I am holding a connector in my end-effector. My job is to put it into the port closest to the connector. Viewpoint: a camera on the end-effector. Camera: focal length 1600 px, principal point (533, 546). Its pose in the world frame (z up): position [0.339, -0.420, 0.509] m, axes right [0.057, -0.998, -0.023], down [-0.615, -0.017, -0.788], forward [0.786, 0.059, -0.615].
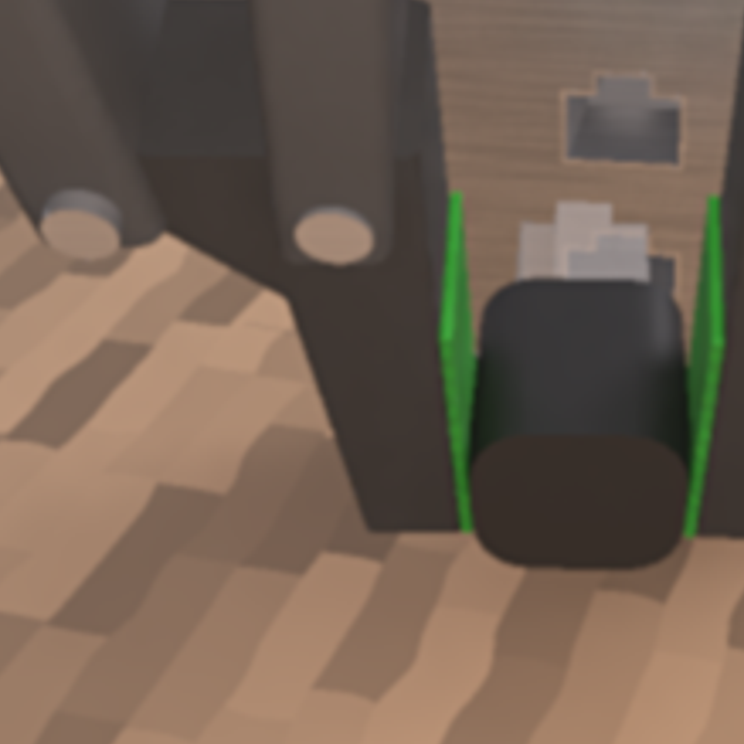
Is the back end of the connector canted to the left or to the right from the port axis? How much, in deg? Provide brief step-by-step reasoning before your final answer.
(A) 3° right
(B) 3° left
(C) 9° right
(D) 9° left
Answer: Tip at (583, 253)
30 mm back along its center line: (579, 453)
If it were straight, that would be at (523, 429)
The difference has a component of 60.7 px to the right
At about 12.55 px/mm, that's 60.7 / 12.55 = 4.8 mm
Its back end leans asin(4.8 / 30) = 9° that way, so its tip points to the left
=> C
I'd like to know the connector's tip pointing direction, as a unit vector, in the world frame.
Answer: [1.00, 0.02, 0.07]
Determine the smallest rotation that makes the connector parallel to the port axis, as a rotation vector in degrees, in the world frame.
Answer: [1, 4, -8]
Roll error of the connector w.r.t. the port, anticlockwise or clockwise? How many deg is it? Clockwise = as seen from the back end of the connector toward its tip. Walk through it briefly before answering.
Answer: Across its tip, its midline runs from (521, 252) to (645, 254)
Matched to the port, that would run from (521, 254) to (645, 252)
So it's rolled about 2° clockwise
=> Clockwise, 2°
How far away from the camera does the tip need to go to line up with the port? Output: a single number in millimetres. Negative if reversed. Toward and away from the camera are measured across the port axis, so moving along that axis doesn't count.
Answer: -0.7
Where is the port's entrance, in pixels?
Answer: (622, 130)
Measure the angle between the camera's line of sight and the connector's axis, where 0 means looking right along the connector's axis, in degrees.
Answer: 32°
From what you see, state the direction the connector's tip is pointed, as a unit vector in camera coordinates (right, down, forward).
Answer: [0.03, -0.67, 0.74]
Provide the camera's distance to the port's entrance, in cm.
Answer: 17.7 cm
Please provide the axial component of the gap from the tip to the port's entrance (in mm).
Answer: 26.8 mm
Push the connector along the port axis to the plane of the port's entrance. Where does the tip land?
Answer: (622, 136)
